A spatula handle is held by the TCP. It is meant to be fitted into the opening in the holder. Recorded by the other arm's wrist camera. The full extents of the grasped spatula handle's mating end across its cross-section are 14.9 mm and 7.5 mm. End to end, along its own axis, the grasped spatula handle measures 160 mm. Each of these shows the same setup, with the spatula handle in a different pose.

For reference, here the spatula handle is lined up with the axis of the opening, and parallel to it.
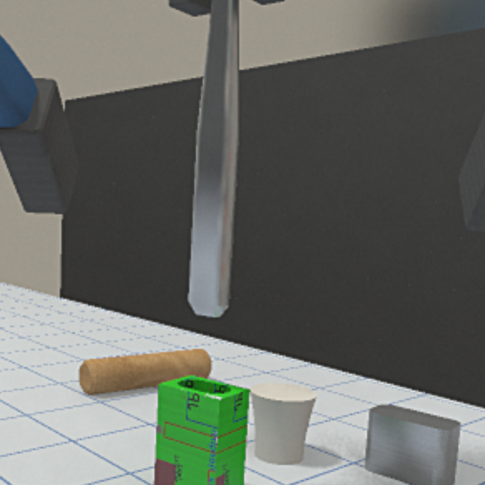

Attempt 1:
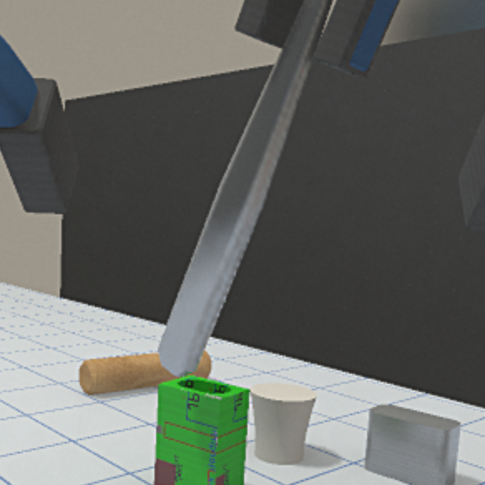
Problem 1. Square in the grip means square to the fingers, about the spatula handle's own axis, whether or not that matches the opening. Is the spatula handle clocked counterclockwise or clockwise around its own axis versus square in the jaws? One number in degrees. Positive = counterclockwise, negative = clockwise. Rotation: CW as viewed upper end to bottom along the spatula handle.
0

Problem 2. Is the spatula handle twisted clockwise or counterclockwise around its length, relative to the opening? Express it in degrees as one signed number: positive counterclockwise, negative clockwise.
-3

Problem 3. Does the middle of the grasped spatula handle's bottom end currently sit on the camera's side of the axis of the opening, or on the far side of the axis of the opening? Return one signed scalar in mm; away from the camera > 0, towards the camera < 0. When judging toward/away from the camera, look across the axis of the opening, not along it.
-16

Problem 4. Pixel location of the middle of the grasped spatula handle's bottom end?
(172, 369)

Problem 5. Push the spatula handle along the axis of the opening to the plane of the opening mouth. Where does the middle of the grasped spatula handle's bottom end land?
(171, 397)

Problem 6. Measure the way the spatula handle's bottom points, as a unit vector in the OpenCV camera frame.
[-0.33, 0.87, 0.36]

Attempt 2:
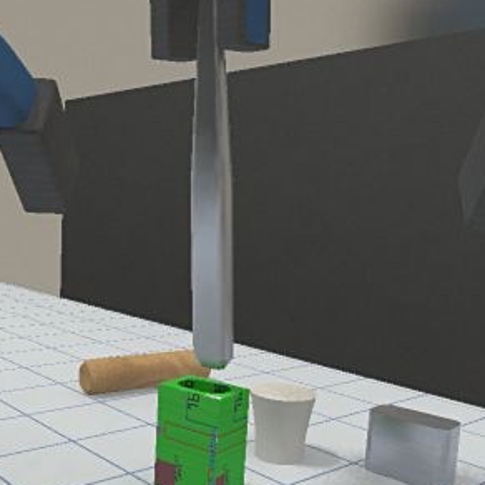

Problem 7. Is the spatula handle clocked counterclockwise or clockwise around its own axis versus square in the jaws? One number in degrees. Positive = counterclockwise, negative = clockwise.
5

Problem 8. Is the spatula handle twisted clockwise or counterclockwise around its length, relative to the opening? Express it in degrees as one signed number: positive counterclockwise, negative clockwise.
-2

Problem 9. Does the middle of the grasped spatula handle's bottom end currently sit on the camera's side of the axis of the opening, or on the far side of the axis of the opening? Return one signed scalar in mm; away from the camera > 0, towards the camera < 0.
-2

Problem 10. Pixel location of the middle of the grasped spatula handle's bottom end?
(213, 366)

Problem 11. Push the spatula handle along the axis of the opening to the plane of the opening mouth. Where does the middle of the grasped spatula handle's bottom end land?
(212, 388)

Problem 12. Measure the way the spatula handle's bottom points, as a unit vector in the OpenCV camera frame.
[0.02, 0.97, 0.22]

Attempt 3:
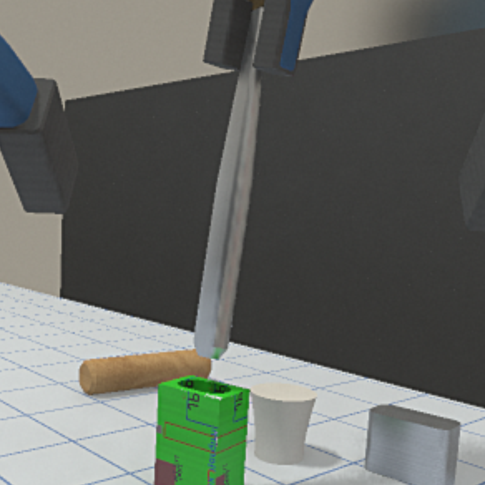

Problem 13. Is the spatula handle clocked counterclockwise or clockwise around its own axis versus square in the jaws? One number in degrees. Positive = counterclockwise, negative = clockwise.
-21

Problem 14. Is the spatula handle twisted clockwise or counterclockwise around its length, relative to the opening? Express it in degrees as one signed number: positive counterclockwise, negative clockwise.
-19

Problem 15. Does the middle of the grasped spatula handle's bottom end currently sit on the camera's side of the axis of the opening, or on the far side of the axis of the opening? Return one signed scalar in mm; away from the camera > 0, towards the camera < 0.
1

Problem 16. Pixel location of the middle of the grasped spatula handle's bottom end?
(208, 357)

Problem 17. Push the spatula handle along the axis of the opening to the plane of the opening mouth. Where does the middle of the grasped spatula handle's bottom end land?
(207, 385)

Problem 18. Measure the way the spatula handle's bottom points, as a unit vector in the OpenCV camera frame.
[-0.15, 0.99, -0.01]

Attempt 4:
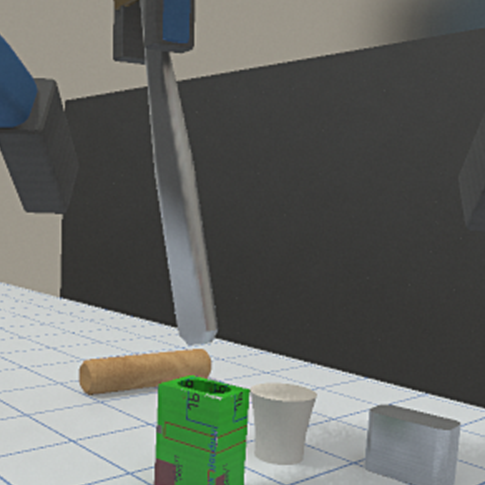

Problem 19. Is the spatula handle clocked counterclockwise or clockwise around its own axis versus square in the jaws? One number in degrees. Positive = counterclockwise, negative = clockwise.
24

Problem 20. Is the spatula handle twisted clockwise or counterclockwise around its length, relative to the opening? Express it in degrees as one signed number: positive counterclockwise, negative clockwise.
-1

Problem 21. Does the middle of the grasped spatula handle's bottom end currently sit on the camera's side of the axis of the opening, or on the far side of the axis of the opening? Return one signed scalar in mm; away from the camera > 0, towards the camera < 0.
-1

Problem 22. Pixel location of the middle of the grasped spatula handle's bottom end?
(199, 343)

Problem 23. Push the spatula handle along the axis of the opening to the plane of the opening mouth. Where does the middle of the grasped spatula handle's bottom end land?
(197, 386)

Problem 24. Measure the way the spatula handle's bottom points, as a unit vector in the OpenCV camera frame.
[0.15, 0.99, -0.01]

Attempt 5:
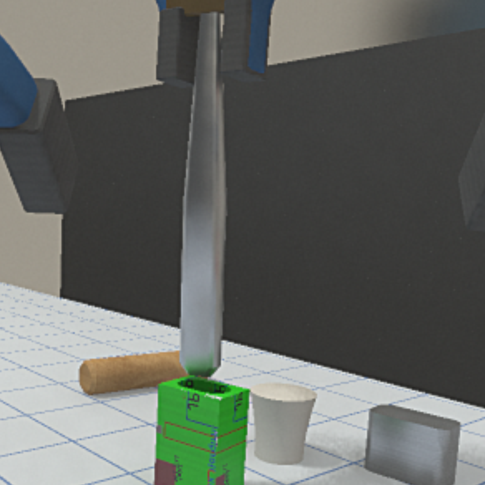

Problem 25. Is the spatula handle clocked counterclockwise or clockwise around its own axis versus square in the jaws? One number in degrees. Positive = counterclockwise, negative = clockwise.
16

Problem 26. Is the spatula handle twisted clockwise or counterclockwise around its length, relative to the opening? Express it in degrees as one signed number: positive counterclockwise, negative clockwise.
16

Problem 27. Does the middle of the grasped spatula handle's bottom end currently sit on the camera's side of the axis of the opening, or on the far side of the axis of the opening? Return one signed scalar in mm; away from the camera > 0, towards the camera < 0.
7

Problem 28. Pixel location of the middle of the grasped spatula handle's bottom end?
(199, 374)

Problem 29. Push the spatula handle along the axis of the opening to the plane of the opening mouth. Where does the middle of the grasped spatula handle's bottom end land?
(199, 380)

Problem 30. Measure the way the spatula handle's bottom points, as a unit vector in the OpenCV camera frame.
[-0.02, 0.99, 0.16]

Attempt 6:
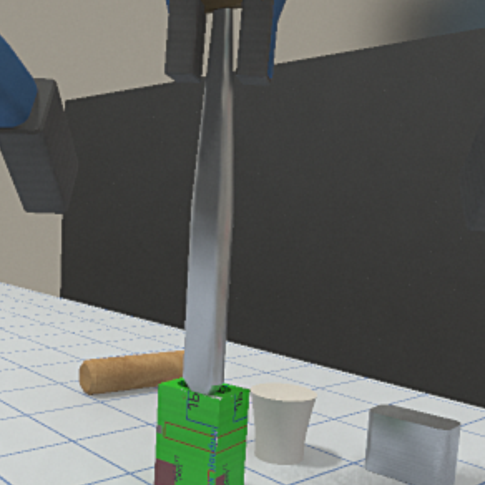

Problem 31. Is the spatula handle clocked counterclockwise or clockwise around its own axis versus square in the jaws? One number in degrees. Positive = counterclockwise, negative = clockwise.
-26

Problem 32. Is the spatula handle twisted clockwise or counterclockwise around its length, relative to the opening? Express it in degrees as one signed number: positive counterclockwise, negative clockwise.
-1

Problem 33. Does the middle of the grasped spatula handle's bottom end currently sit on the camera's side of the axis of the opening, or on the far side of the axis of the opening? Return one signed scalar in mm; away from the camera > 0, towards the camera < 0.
-7

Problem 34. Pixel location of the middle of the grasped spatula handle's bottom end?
(202, 391)

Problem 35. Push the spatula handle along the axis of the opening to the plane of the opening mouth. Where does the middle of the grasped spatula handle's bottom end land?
(202, 391)

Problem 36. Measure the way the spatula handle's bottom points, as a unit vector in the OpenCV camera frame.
[-0.05, 0.99, 0.14]

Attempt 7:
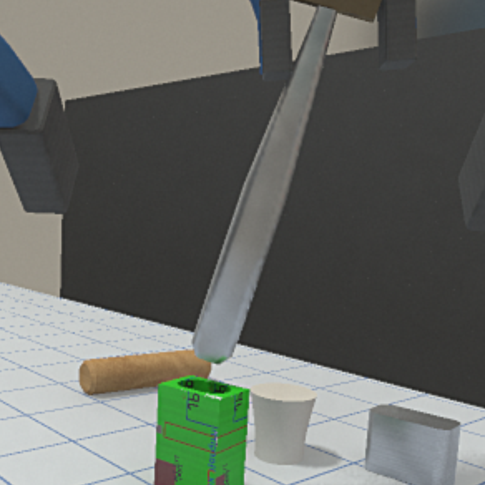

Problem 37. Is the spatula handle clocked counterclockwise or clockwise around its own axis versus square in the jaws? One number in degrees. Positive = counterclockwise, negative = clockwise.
-4

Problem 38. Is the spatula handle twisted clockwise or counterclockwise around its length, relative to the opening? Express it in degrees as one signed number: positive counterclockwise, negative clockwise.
28

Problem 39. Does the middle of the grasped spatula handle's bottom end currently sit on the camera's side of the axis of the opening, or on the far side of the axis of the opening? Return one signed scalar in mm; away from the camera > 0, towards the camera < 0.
3

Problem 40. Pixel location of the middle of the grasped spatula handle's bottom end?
(208, 359)

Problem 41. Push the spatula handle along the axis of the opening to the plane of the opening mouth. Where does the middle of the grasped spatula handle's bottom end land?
(206, 383)

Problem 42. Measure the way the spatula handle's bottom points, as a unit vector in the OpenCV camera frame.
[-0.31, 0.94, 0.15]
